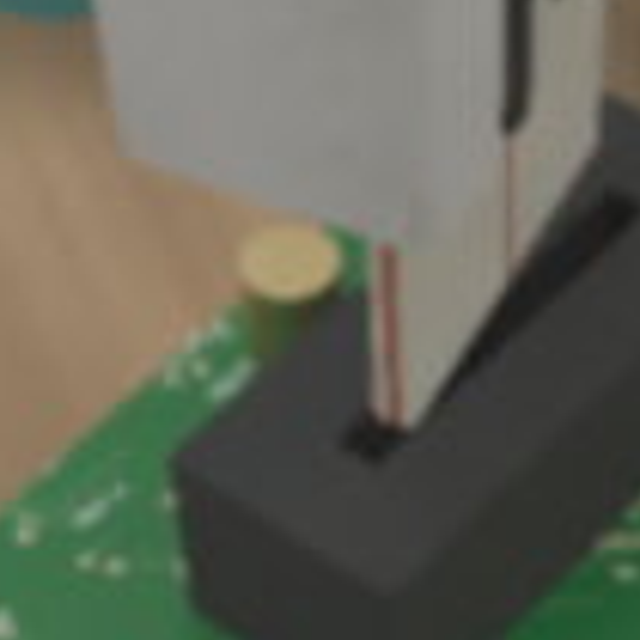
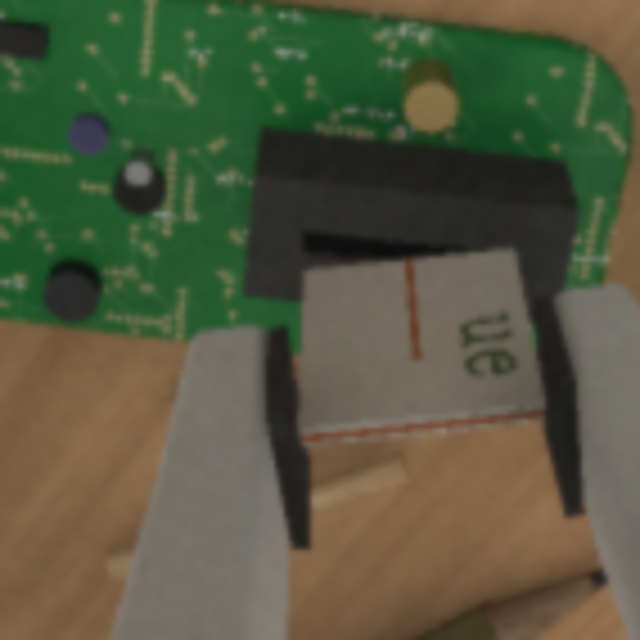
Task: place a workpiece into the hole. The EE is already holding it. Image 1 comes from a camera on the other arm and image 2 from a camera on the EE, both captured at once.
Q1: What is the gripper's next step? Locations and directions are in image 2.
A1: Roll the workpiece 13° clockwise, as seen from its tail end. Then push it straight in.
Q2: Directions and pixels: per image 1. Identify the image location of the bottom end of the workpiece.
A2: (490, 276)
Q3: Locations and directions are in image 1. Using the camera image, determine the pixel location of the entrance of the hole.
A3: (495, 320)
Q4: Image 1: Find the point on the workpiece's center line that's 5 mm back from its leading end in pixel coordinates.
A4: (491, 209)
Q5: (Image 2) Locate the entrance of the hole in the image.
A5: (409, 254)
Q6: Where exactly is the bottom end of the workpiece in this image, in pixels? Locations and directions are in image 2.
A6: (410, 266)
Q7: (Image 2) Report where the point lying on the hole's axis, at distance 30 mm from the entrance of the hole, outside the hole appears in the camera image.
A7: (421, 397)
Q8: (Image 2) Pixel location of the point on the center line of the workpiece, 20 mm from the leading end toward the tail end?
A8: (417, 360)
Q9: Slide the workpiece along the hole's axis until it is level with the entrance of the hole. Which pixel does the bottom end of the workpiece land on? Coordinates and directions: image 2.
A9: (408, 252)
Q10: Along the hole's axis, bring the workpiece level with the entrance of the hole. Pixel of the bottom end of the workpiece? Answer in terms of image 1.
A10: (490, 320)
